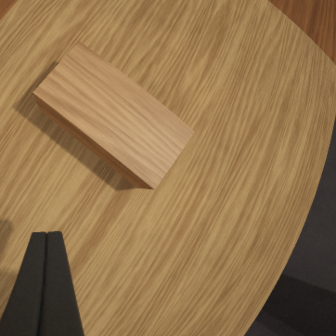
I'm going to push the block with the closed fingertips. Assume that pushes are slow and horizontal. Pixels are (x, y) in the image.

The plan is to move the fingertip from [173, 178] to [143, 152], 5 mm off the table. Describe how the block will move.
It slides along with almost no turn.
